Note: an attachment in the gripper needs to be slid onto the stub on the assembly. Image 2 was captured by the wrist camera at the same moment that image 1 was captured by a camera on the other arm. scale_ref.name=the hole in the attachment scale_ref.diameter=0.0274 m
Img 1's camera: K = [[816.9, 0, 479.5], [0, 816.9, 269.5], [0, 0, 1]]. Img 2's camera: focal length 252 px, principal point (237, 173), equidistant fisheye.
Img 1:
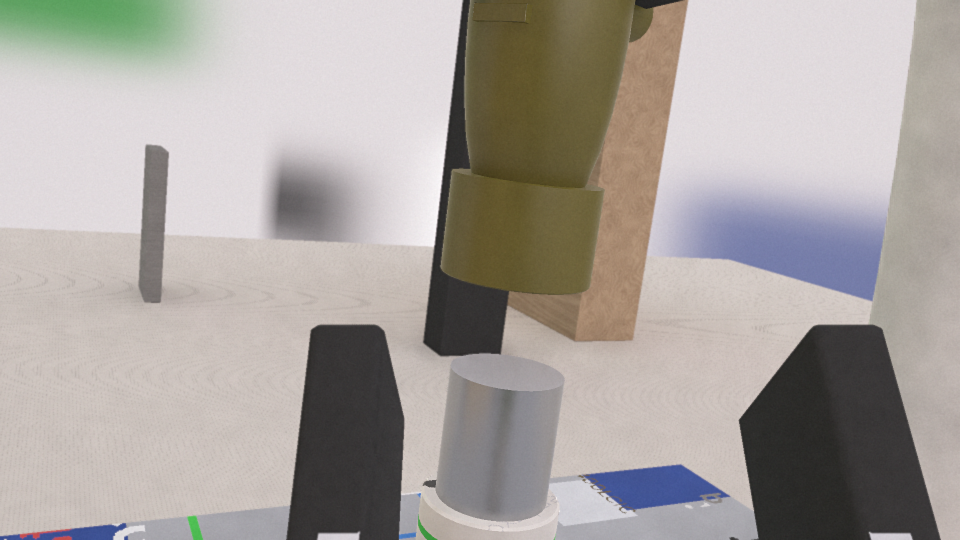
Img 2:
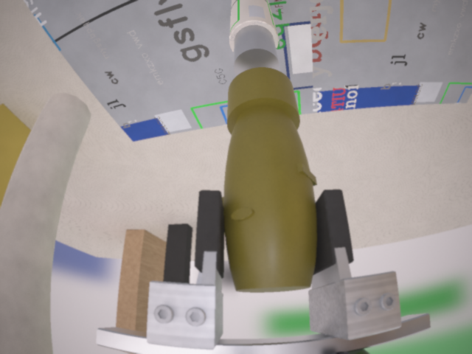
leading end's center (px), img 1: (515, 276)
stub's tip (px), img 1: (507, 371)
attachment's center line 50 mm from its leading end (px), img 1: (547, 39)
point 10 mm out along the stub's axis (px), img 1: (513, 327)
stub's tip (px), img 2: (256, 67)
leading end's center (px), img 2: (260, 93)
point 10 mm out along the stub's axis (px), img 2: (257, 78)
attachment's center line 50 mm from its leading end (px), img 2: (268, 182)
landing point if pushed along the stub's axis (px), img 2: (258, 68)
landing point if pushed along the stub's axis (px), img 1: (502, 370)

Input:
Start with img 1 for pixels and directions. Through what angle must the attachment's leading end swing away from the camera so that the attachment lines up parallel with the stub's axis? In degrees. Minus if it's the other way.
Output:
0
